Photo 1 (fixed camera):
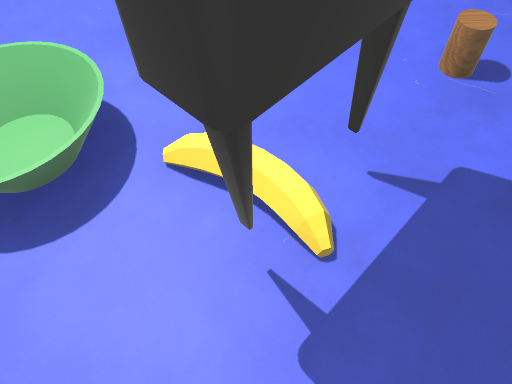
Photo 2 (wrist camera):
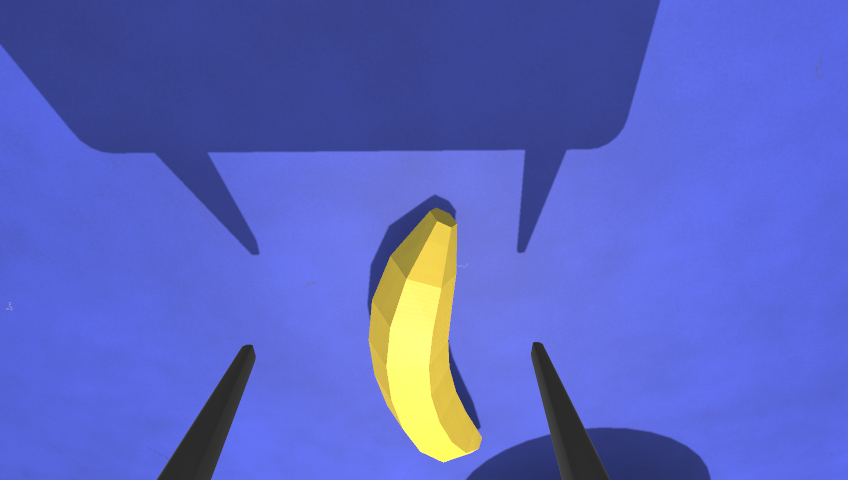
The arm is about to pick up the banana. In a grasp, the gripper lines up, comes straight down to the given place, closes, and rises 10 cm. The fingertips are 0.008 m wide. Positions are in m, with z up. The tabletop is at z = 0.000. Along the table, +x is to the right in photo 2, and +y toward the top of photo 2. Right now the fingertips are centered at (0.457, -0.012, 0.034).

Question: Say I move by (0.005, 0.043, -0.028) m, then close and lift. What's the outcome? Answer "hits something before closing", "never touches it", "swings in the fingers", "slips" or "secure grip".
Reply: never touches it

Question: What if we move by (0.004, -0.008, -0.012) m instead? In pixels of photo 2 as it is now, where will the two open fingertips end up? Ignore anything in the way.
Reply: (279, 342) and (532, 340)

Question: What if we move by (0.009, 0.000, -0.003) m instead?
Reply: (285, 344) and (558, 342)

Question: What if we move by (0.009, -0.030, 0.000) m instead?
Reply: (296, 411) and (546, 408)

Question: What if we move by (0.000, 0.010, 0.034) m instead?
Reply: (205, 423) and (564, 420)
